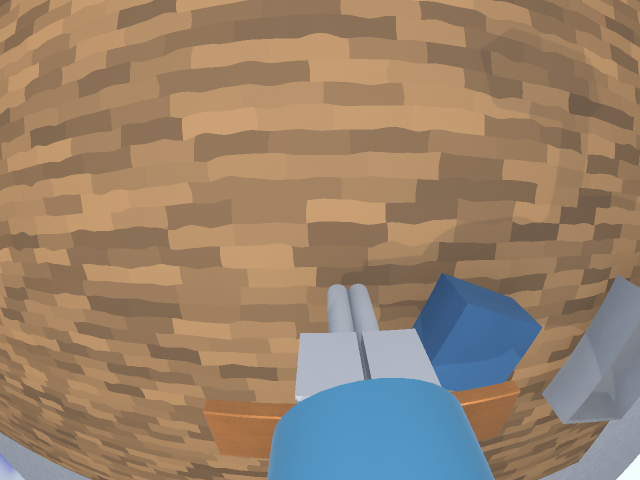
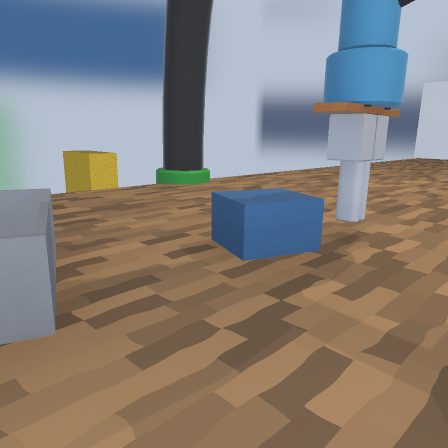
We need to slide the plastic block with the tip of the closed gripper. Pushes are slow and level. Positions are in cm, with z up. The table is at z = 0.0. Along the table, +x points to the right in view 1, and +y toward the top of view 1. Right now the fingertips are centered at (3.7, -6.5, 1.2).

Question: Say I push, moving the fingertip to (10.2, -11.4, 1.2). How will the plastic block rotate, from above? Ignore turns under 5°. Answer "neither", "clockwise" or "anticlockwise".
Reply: anticlockwise
